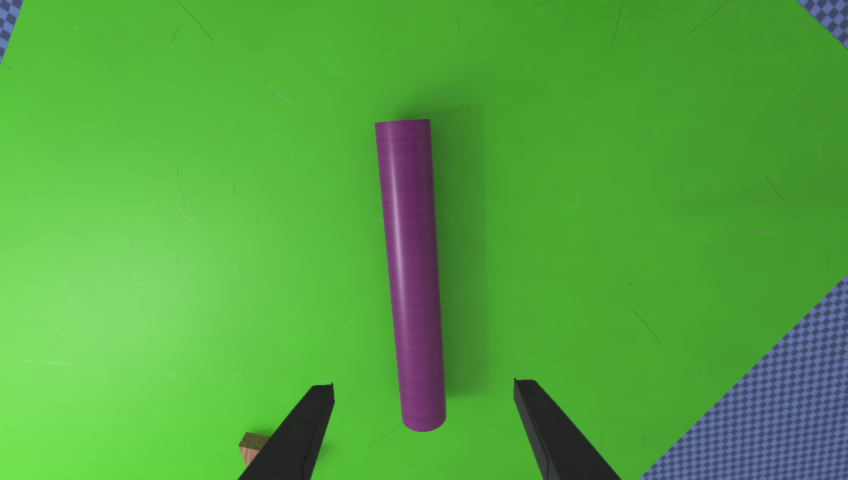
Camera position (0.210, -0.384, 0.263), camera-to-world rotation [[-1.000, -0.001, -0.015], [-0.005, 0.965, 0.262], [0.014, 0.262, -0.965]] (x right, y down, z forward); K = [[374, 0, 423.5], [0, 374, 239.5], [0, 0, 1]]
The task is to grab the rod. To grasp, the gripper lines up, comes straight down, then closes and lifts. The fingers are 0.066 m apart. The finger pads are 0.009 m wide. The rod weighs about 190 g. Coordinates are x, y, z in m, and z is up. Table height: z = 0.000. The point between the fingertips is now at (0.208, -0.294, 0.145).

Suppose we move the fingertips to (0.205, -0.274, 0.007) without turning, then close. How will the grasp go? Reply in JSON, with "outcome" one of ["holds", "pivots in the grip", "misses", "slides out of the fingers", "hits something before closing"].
{"outcome": "holds"}

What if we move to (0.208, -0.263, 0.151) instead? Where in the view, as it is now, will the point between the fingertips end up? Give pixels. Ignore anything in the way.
(423, 473)

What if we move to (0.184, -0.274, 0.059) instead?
(460, 327)

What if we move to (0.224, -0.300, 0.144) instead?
(379, 377)

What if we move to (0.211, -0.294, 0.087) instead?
(415, 317)

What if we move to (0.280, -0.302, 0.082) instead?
(283, 300)

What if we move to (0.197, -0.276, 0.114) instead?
(445, 381)

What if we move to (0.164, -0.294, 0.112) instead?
(519, 342)

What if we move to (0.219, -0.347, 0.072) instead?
(400, 212)
